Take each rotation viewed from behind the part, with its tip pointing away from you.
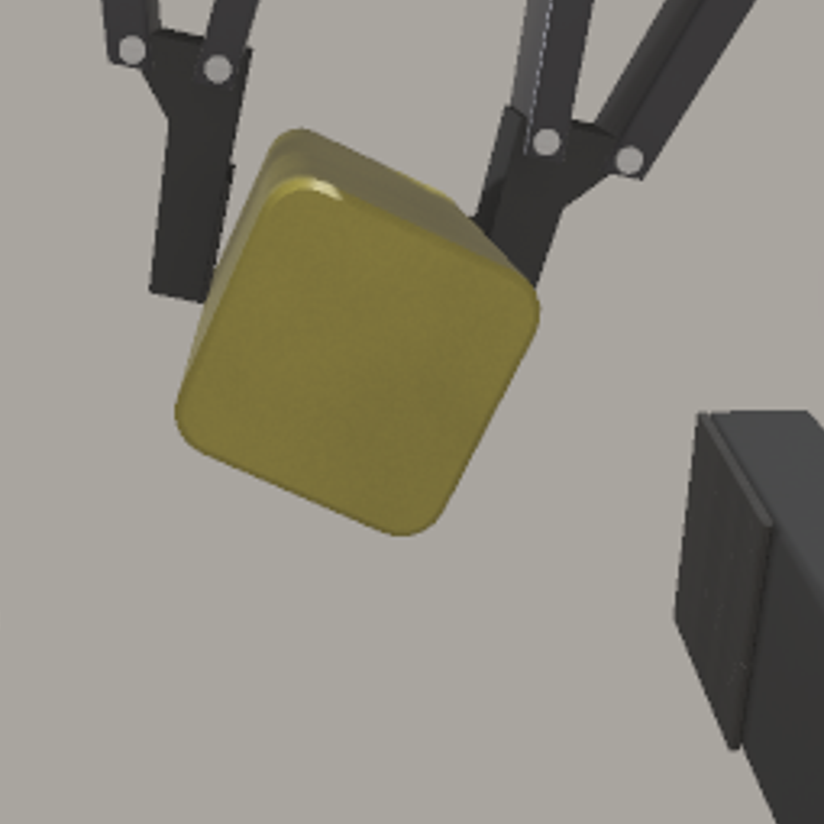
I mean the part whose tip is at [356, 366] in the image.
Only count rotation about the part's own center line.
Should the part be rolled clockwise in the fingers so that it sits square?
yes
